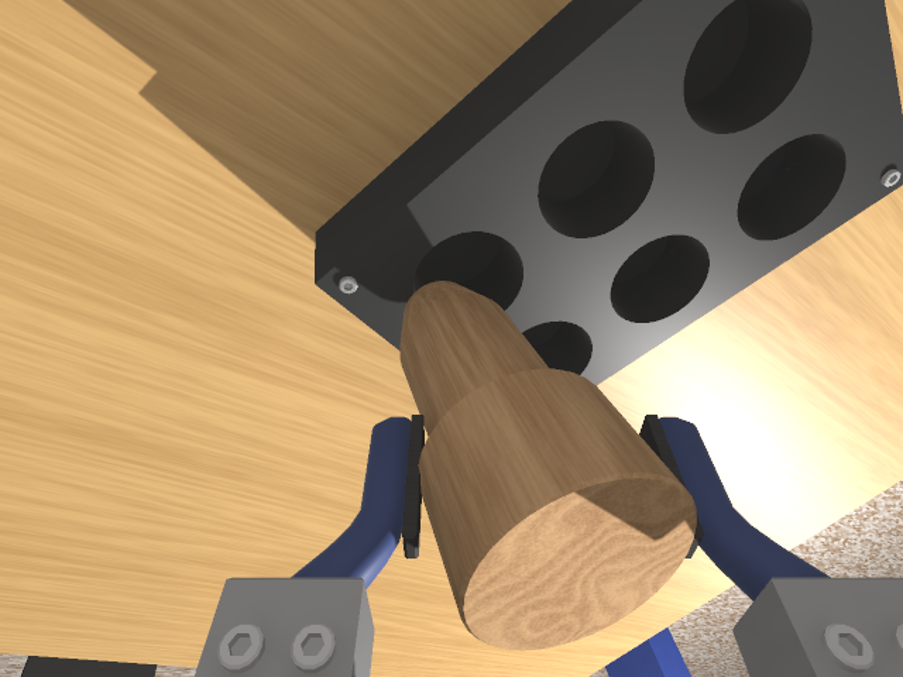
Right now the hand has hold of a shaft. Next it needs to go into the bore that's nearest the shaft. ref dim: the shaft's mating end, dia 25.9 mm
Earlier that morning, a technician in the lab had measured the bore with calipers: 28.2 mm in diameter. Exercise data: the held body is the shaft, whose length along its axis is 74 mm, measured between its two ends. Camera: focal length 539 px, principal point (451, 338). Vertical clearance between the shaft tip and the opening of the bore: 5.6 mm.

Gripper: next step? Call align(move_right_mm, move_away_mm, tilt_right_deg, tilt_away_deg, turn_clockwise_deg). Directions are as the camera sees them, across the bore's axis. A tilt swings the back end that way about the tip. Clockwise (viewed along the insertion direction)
align(9.6, -1.8, -7, 5, 0)
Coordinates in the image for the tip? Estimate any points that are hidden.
(438, 313)
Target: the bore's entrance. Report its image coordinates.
(469, 282)
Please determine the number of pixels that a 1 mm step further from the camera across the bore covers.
3.3
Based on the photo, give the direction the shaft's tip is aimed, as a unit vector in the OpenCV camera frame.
[-0.28, -0.50, 0.82]
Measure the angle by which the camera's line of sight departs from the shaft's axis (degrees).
32°
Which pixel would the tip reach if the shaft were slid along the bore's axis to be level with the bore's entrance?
(435, 300)
